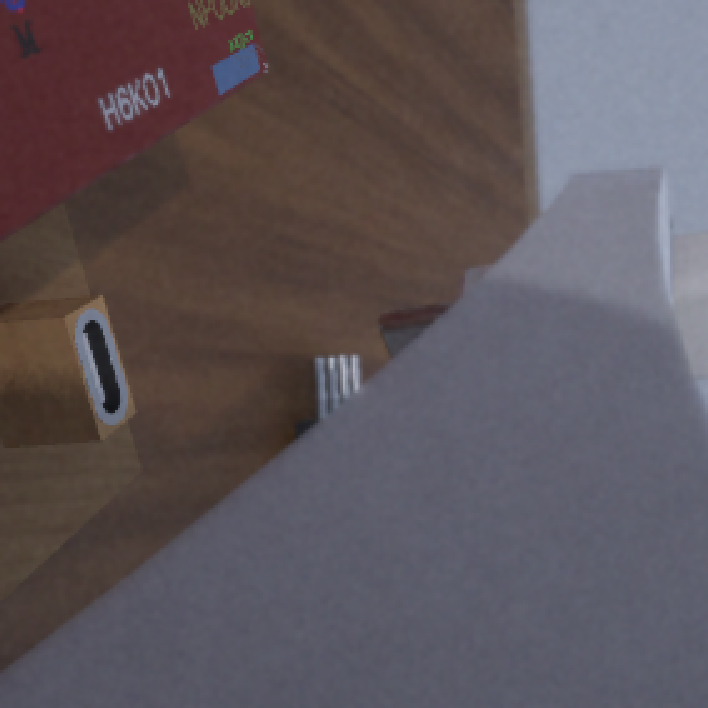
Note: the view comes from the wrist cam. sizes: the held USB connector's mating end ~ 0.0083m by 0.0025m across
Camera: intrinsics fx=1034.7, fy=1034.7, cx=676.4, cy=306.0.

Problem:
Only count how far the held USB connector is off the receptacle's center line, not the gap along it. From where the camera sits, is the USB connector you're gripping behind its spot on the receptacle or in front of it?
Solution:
In front
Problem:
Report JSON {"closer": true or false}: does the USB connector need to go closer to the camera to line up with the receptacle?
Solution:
{"closer": false}
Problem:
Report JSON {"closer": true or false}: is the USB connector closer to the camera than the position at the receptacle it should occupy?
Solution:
{"closer": true}
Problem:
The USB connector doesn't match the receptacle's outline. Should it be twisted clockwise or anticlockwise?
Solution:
clockwise
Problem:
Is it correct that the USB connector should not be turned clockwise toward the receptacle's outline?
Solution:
No
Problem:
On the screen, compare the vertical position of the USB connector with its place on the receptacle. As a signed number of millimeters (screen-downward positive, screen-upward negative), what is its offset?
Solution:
+1 mm
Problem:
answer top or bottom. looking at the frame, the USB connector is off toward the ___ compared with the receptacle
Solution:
bottom
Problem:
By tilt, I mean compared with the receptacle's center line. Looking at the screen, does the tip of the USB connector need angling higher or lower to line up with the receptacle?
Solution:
Higher
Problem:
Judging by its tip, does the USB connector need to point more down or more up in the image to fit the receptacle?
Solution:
up
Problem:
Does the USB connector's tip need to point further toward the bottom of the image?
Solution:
No
